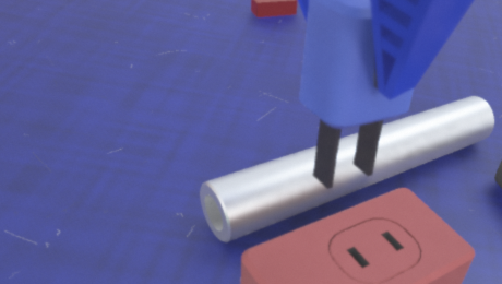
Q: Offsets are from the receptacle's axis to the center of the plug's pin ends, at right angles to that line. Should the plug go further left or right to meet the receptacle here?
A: right
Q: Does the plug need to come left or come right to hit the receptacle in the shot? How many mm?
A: Right, 12.9 mm
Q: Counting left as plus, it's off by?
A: 12.9 mm
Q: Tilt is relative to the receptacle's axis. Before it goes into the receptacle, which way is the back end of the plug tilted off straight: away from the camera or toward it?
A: The back end is tilted 6° away from the camera.
